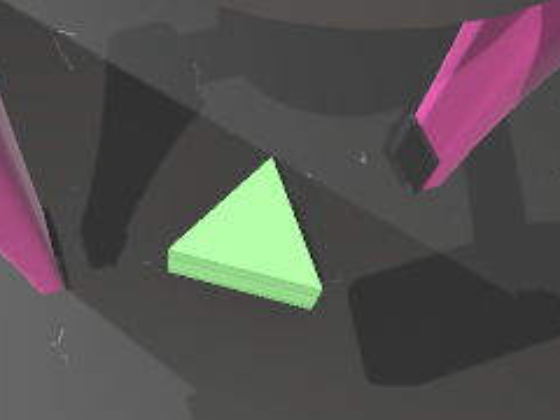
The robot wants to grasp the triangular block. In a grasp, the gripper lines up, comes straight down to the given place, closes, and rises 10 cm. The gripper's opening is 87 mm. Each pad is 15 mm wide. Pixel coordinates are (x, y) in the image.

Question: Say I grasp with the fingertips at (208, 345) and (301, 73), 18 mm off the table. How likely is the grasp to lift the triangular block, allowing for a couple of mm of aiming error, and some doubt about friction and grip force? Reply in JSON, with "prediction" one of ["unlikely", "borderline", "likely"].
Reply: {"prediction": "unlikely"}
